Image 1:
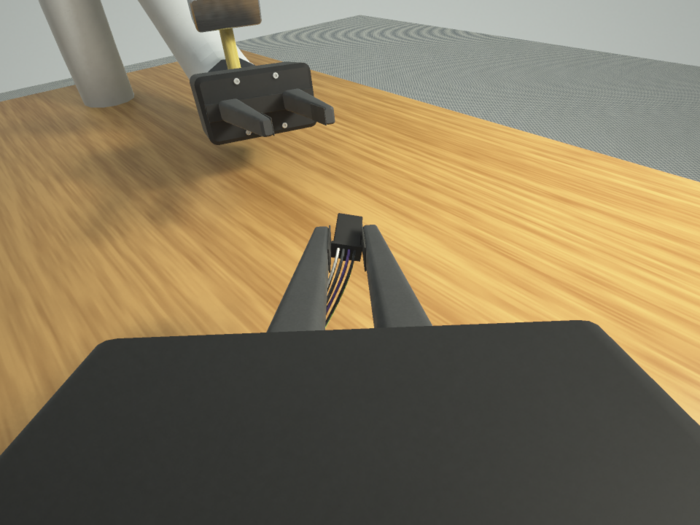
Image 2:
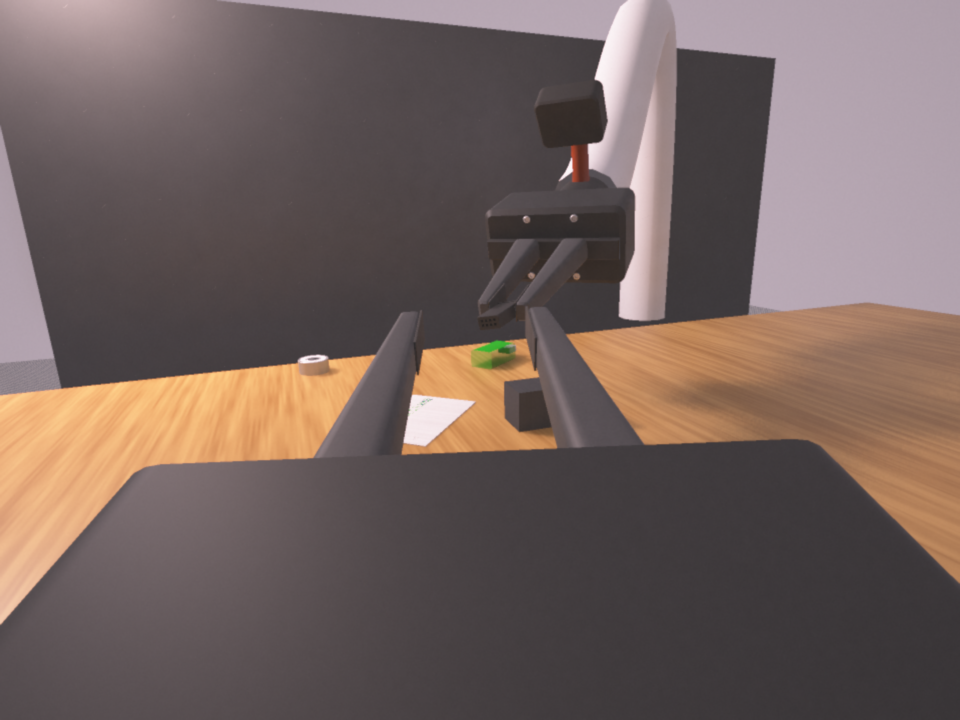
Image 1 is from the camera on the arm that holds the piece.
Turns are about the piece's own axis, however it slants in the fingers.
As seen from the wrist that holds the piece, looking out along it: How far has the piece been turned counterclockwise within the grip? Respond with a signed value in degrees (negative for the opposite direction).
-10
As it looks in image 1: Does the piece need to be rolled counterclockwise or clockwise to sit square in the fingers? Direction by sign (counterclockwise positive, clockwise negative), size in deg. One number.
10
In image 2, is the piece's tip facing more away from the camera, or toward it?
toward
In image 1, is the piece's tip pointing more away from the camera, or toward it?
away
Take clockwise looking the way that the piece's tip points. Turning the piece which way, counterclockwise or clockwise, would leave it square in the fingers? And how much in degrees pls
counterclockwise, 10 deg
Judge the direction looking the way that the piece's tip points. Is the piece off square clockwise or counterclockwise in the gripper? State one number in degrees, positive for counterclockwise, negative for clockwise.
-10
